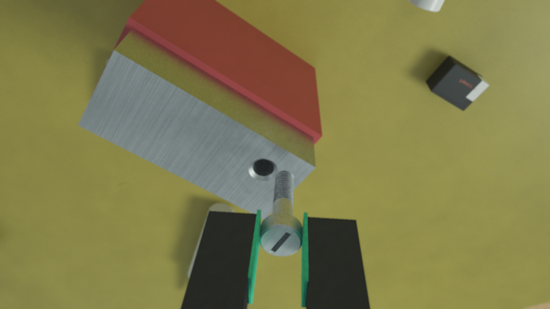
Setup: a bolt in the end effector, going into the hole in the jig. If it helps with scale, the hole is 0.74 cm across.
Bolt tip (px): (284, 177)
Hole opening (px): (263, 170)
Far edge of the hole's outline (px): (262, 178)
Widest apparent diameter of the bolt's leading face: 18 px
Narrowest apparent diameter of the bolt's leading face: 15 px
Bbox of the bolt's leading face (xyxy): [275, 170, 293, 184]

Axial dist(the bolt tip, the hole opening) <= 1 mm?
No
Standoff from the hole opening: 7 mm
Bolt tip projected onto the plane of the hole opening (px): (284, 163)

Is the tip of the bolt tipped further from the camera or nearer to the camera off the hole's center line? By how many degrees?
4 degrees further

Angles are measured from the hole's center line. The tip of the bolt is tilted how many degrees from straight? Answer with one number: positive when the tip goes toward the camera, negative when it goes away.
-4°

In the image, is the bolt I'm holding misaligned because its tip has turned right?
Yes

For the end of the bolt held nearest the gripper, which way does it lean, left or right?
left

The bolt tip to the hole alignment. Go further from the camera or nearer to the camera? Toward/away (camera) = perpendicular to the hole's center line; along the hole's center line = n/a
Further

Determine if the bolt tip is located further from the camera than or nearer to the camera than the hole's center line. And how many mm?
3 mm nearer
